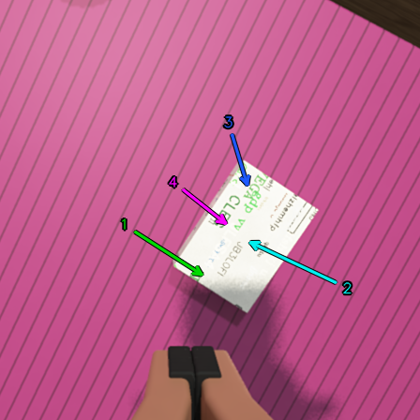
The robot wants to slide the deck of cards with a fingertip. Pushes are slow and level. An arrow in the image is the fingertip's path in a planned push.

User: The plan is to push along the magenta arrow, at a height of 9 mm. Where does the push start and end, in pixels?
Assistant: From [183, 190] to [225, 223]

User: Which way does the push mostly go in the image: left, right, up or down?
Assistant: right

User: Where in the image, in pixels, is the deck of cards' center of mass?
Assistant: [242, 235]

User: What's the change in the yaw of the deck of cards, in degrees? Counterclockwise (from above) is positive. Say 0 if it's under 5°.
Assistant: 0
